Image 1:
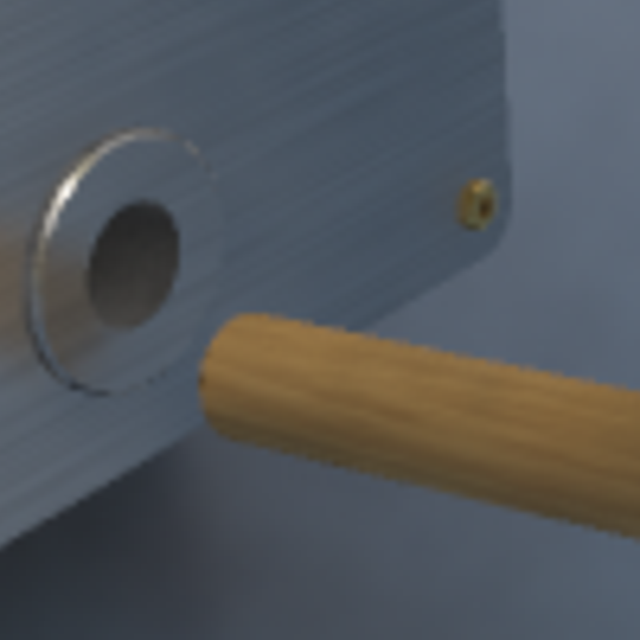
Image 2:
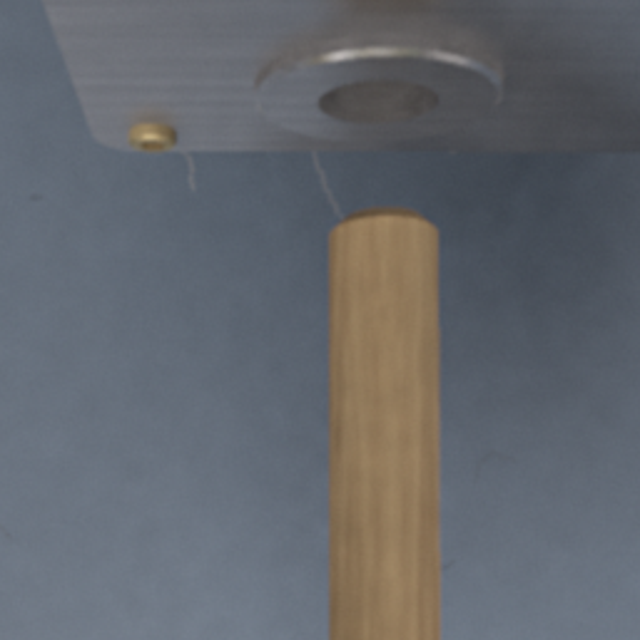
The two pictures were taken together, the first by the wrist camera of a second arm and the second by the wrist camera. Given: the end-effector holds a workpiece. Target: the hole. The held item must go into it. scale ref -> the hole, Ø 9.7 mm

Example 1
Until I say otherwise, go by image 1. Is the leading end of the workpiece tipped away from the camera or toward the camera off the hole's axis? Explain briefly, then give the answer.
If it were straight, the workpiece would be seen about 51° from end-on
It's seen about 48° from end-on
Its tail end leans 51 - 48 = 3° toward the camera, so its leading end points away from the camera
So: Away
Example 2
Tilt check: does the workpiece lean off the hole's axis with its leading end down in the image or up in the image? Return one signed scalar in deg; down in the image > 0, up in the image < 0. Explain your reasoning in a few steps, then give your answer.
Leading end at (232, 374)
30 mm back along its center line: (564, 448)
If it were straight, that would be at (567, 485)
The difference has a component of 33.7 px up in the image
At about 15.15 px/mm, that's 33.7 / 15.15 = 2.2 mm
Its tail end leans asin(2.2 / 30) = 4° that way, so its leading end points down in the image
So: 4
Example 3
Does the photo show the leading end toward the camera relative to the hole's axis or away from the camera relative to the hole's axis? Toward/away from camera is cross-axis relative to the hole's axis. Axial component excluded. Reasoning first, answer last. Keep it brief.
Image 1: leading end at (232, 374), hole at (134, 265)
Image 2: leading end at (383, 221), hole at (377, 102)
Let g be the gap along the axis, d the offset away from image 1's camera, and s the offset downward in image 1
s ≈ 5.4 mm
In image 1 it looks 9.0 mm out along the axis: 0.75 g + 0.66 d - 0.01 s = 9.0
In image 2 it looks 0.5 mm across the axis (right is positive): 0.76 d - 0.65 s = 0.5
Solving: g = 7.4 mm, d = 5.3 mm
So: Away
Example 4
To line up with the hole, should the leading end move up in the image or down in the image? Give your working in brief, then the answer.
Leading end at (232, 374), hole at (134, 265)
Gap along the axis ≈ 7.5 mm
Pushed straight in, it lands at (156, 349)
Its miss has a component of 73.2 px down in the image
Scale that way ≈ 13.67 px/mm
Offset = 73.2 / 13.67 = 5.4 mm
So: Up
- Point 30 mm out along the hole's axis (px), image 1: (460, 366)
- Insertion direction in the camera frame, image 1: [-0.77, -0.24, 0.59]
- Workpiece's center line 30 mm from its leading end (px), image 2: (384, 566)
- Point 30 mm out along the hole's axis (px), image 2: (376, 475)
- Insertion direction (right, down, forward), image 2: [0.00, -1.00, -0.03]
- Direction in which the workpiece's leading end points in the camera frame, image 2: [0.00, -1.00, 0.07]
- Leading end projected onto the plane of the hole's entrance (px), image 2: (383, 133)
